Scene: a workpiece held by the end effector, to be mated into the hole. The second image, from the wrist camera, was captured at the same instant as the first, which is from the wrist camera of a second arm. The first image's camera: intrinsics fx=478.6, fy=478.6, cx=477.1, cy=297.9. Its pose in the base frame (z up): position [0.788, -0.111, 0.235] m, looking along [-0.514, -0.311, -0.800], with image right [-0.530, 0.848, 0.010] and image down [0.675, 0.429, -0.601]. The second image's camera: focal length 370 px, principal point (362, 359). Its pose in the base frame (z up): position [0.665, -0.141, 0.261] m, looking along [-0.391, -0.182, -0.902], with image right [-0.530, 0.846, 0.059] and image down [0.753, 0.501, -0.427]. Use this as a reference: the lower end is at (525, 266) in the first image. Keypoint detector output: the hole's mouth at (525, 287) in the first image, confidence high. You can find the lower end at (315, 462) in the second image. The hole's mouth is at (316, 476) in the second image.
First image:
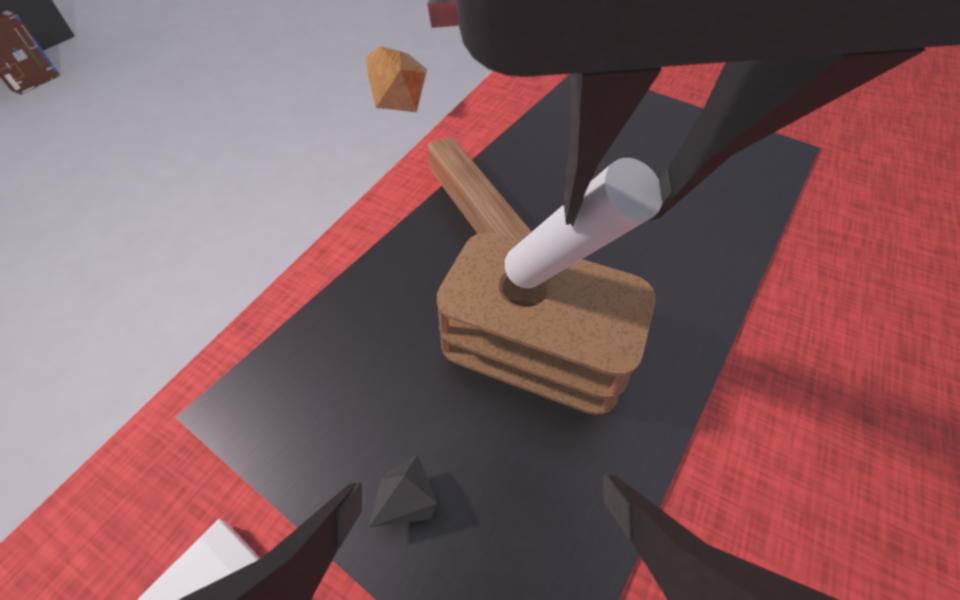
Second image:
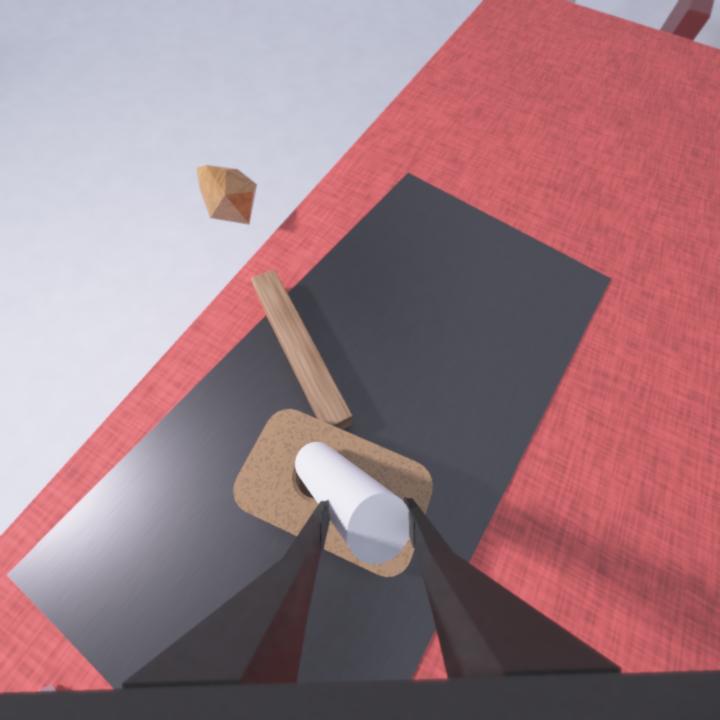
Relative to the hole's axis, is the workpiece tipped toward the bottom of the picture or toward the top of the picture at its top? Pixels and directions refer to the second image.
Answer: down
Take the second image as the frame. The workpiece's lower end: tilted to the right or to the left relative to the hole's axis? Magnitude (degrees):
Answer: 17 degrees left
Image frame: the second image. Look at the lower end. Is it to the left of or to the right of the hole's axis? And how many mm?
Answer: 0.4 mm left
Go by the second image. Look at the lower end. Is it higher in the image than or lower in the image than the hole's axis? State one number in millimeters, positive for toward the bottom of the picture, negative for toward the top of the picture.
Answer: -6.0
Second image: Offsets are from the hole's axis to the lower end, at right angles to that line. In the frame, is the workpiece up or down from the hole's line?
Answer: It's up from the line in the frame.
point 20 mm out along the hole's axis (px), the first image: (529, 260)
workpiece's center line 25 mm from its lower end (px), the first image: (547, 251)
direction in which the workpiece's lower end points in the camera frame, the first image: [-0.31, 0.22, 0.93]
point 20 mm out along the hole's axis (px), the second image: (314, 470)
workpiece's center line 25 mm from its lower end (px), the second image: (327, 474)
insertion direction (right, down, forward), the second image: [-0.06, 0.43, 0.90]
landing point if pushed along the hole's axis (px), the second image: (316, 465)
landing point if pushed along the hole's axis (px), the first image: (523, 277)
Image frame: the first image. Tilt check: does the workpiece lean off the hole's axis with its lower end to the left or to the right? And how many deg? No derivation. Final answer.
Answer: 21 degrees left
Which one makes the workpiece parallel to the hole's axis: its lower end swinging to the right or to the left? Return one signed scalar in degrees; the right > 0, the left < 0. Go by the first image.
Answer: +21
